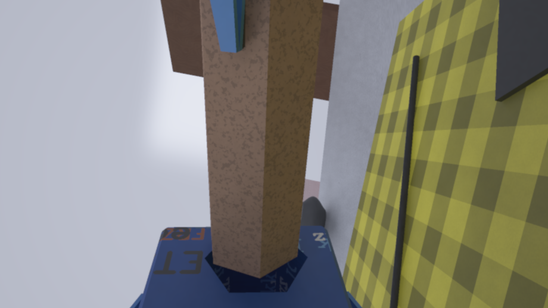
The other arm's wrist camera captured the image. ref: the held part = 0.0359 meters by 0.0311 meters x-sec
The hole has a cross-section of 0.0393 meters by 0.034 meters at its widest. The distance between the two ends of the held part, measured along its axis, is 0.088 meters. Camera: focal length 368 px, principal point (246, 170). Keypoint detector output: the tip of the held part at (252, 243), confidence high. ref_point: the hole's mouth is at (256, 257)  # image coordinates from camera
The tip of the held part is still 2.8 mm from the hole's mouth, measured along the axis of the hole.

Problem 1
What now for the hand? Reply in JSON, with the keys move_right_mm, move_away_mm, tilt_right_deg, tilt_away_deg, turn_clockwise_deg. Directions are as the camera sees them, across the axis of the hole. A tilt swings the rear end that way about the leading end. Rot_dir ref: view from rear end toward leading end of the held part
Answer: {"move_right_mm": 1.5, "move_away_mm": -4.7, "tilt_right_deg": -1, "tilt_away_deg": 1, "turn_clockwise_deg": -23}
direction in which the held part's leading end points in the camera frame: [-0.01, 0.87, 0.50]
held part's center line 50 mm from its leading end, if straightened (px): (252, 122)
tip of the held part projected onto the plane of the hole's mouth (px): (252, 249)
